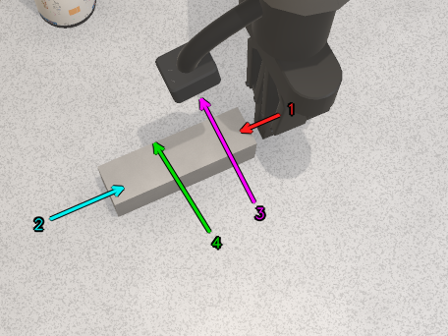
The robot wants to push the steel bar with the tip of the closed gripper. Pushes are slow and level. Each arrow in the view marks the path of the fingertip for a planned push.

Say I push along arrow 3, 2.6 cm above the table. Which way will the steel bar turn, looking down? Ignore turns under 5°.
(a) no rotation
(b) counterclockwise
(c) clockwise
b
